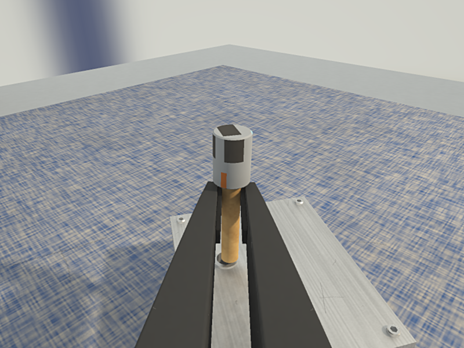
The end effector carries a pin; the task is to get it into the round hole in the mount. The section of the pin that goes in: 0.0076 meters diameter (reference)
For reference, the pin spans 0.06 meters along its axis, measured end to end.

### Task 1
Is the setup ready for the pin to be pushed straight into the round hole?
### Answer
Not yet. Move the pin 2 mm left and 2 mm away from the camera. Then push it straight in.
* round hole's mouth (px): (225, 257)
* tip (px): (229, 257)
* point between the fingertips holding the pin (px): (231, 186)
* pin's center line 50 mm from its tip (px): (232, 155)
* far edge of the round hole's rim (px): (225, 251)
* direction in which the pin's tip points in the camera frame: [-0.02, 0.88, 0.48]
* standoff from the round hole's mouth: 2 mm
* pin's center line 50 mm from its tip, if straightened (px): (228, 157)
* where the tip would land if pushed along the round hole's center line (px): (229, 261)
